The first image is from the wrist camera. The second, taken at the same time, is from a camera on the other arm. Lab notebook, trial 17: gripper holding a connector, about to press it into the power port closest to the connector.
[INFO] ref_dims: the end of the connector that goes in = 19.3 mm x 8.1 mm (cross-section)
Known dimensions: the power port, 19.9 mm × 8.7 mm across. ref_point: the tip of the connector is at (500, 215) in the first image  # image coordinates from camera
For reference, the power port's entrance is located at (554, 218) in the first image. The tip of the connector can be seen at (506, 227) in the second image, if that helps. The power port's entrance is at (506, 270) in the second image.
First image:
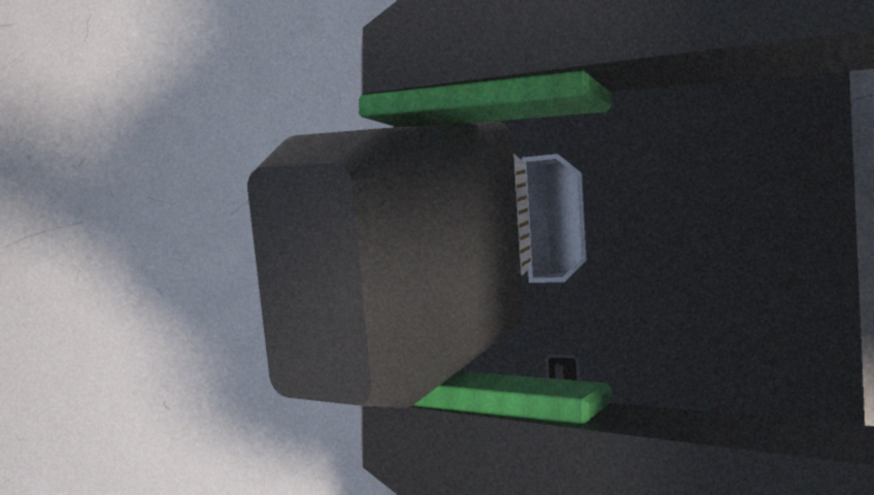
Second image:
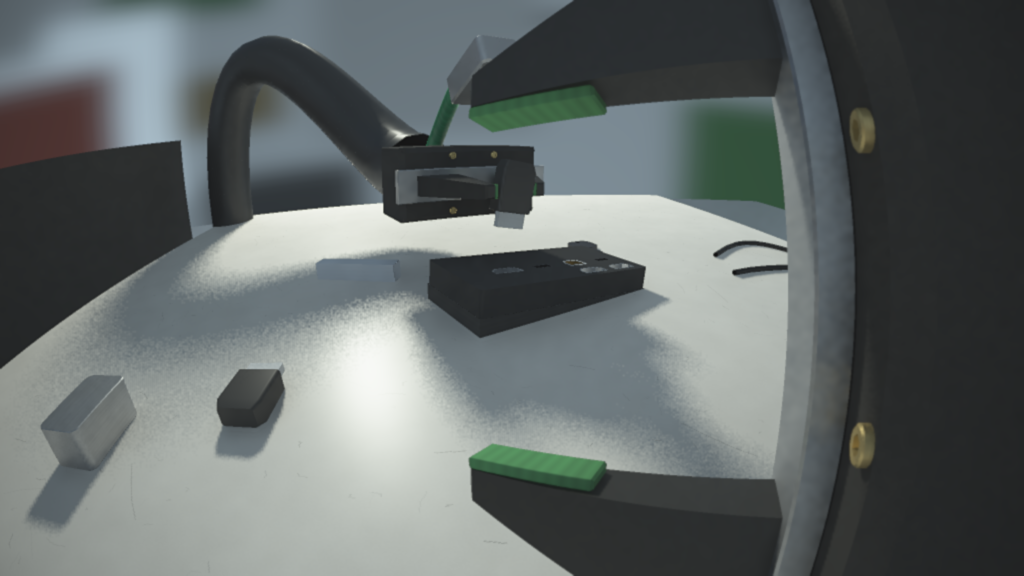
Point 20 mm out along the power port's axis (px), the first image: (510, 221)
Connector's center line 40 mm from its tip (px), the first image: (328, 278)
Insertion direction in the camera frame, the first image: [0.45, -0.05, 0.89]
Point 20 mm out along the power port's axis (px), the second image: (508, 240)
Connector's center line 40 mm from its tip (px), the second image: (517, 166)
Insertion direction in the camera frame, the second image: [-0.07, 0.95, 0.31]
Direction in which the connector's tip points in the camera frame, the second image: [-0.16, 0.96, 0.24]
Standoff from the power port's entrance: 2.8 cm
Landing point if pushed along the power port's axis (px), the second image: (504, 269)
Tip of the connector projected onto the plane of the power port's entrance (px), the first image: (564, 213)

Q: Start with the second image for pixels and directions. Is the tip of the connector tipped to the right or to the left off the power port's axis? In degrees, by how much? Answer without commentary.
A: Left, 6°

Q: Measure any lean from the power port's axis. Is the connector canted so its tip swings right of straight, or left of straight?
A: Left

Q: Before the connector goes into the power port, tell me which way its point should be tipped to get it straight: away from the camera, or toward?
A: Away

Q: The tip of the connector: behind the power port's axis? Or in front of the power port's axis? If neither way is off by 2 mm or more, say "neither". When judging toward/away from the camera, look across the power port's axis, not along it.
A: neither

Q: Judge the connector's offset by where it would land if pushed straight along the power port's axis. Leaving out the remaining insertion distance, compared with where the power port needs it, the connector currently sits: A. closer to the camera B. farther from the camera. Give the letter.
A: B

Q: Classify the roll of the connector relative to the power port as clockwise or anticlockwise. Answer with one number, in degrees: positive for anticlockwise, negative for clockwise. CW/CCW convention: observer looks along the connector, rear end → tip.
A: -2

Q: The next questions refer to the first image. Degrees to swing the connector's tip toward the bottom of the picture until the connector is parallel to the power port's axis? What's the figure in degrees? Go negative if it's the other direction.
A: 7

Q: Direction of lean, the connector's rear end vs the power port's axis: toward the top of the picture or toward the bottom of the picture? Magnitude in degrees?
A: Down, 7°
